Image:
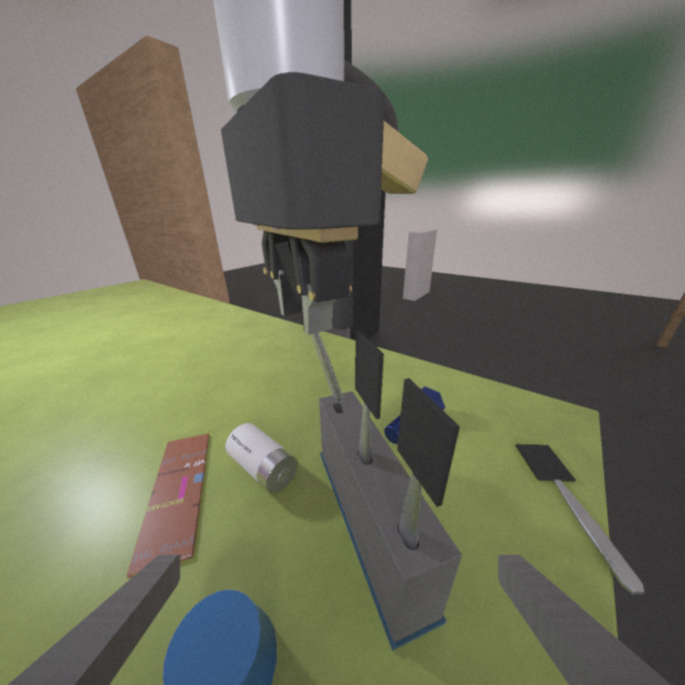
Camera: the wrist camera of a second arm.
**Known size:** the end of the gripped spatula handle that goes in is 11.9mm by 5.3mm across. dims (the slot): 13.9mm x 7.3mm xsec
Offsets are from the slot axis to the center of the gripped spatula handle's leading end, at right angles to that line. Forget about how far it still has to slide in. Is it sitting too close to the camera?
Yes
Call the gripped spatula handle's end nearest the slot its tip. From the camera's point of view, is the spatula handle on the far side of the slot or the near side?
The near side
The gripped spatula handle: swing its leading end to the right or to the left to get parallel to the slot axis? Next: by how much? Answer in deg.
Left, 16 deg
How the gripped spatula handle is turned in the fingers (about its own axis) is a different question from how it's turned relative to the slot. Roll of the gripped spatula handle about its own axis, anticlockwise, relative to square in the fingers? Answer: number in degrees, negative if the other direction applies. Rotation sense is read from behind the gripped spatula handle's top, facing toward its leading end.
-2
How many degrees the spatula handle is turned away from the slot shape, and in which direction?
9° counterclockwise
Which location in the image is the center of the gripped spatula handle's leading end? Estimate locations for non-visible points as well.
(338, 398)
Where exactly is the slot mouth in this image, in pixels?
(338, 408)
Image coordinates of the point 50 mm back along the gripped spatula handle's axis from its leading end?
(317, 342)
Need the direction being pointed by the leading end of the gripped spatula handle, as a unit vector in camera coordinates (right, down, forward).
[0.29, 0.86, 0.43]
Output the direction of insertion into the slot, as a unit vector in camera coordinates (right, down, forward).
[0.02, 0.89, 0.46]
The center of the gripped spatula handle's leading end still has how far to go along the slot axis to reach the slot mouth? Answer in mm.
11.7 mm
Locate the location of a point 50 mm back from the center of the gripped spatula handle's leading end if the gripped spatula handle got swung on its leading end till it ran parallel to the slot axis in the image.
(337, 339)
